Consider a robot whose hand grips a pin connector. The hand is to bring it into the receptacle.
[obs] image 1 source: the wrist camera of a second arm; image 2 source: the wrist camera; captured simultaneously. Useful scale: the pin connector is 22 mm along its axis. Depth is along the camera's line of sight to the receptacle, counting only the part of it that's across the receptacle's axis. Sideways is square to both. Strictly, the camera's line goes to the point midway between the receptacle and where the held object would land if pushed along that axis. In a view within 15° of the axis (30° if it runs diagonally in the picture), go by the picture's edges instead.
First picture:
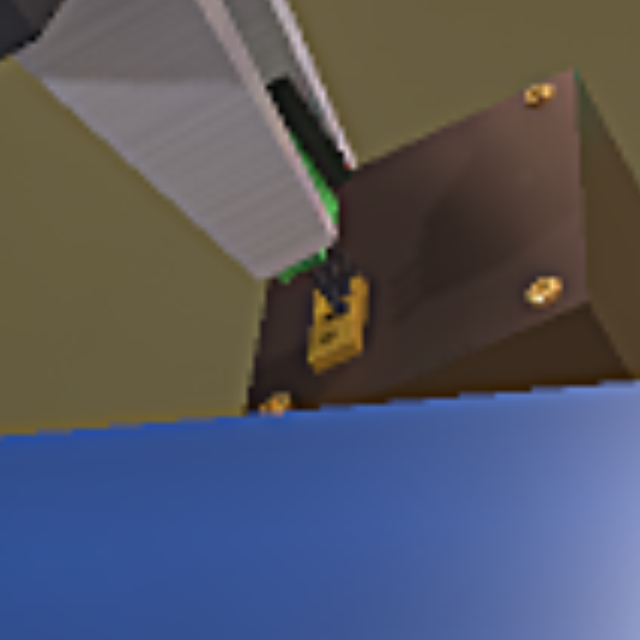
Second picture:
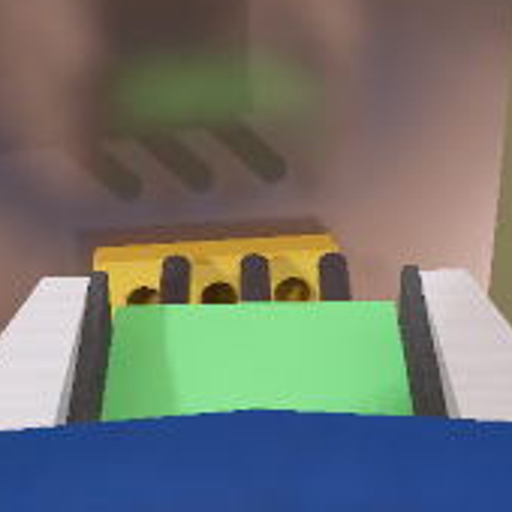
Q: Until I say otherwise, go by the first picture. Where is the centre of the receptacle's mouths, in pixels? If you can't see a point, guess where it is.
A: [332, 313]
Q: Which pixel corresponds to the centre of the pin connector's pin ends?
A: [348, 294]
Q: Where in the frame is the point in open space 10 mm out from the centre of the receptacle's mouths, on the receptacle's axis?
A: [293, 255]
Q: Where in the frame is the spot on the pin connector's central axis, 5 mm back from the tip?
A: [327, 264]
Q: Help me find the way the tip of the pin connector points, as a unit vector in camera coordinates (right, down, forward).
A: [0.48, 0.77, 0.43]
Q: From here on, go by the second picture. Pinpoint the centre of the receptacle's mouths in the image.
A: [219, 300]
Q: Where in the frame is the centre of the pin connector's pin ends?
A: [254, 266]
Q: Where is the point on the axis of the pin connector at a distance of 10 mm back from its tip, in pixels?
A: [256, 357]
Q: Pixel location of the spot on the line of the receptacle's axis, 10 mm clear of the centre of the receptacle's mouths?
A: [230, 382]
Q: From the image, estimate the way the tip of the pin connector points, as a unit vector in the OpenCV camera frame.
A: [-0.01, -0.62, 0.79]
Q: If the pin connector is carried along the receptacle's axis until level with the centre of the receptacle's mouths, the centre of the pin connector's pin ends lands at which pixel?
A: [250, 245]
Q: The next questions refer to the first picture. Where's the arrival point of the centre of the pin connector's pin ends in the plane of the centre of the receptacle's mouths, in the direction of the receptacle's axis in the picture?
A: [358, 310]
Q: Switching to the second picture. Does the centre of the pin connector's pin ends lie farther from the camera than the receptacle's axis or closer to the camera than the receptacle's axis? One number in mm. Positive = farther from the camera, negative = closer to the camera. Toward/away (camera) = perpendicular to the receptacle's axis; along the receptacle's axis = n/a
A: -3.8
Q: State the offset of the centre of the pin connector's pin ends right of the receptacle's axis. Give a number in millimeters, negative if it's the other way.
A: 2.7
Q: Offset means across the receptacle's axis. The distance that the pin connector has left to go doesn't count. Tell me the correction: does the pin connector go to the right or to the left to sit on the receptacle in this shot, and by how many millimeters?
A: To the left, 2.7 millimeters
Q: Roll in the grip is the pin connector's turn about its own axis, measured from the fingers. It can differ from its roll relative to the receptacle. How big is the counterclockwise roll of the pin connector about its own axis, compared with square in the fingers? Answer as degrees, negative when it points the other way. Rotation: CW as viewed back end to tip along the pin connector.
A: 0
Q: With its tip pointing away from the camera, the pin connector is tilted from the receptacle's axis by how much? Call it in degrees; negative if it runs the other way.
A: -2
